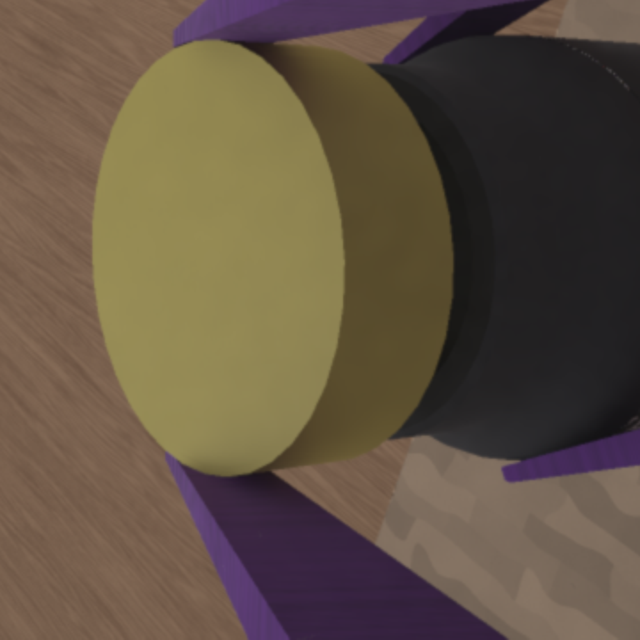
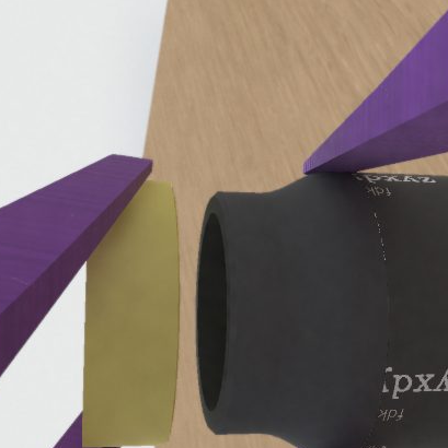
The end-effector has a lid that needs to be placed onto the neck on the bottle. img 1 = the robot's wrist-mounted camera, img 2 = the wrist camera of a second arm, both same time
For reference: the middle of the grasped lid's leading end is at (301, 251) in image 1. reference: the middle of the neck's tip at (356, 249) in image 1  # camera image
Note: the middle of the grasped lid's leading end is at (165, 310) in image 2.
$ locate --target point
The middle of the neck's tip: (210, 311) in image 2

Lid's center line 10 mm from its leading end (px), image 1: (234, 253)
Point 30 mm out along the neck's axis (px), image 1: (152, 256)
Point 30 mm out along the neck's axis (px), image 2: (50, 310)
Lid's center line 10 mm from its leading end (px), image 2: (112, 310)
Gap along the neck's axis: 8.6 mm
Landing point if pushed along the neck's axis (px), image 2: (210, 311)
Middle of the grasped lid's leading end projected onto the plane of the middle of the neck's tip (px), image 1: (356, 249)
